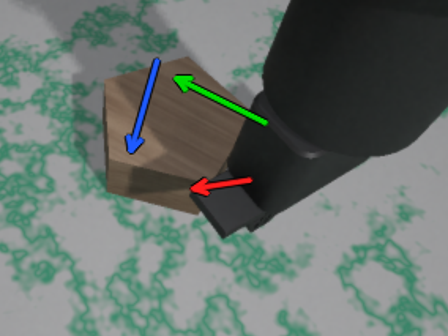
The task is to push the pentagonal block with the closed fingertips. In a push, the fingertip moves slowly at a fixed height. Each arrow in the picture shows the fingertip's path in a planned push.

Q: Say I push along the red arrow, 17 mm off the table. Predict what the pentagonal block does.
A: It slides, and turns clockwise by about 20° (seen from above).
